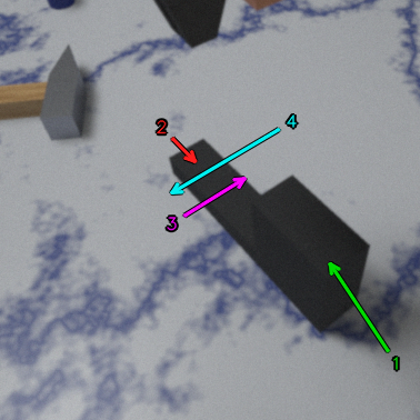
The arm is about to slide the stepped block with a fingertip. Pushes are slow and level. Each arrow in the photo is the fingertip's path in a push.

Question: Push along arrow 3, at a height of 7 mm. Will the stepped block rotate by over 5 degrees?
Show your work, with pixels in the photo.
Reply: The push goes from (185, 215) to (244, 178).
In the photo, it goes mostly right.
The center of mass is at (280, 236). Projected to the push's height, it's at (280, 252).
The push's line passes above the center of mass.
Pushing right, above the center of mass, turns it clockwise.
Answer: Yes.
